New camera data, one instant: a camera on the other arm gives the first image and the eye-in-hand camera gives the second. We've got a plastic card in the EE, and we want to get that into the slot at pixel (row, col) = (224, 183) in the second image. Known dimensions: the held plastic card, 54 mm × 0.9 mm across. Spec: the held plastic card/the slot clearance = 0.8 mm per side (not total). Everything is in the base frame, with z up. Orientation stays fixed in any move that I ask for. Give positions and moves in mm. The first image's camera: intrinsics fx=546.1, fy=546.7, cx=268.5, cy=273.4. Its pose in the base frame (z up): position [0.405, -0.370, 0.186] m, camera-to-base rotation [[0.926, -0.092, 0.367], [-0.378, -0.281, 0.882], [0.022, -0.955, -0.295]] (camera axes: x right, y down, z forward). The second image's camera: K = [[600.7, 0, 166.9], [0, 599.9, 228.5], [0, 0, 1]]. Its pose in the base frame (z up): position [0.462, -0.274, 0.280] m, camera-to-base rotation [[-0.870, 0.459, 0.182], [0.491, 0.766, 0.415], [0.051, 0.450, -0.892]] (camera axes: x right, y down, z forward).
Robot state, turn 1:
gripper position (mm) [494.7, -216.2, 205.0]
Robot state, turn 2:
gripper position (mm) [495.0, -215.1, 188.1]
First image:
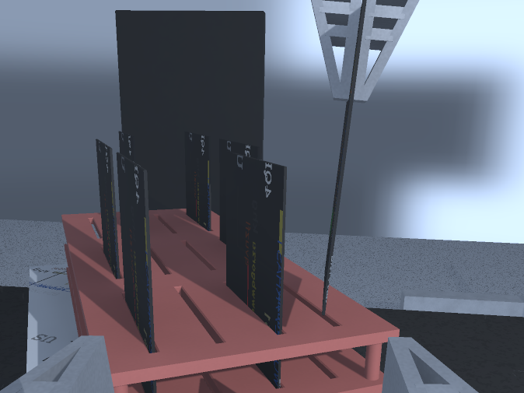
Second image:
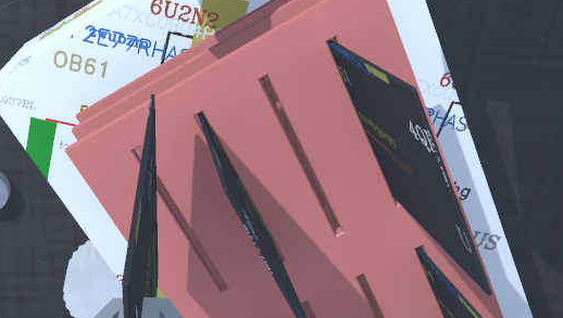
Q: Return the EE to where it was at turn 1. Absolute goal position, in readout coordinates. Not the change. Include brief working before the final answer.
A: Now at [495.0, -215.1, 188.1]
Move by [-0.3, -1.1, 16.9]
x: 495.0 - 0.3 = 494.7
y: -215.1 - 1.1 = -216.2
z: 188.1 + 16.9 = 205.0
=> [494.7, -216.2, 205.0]
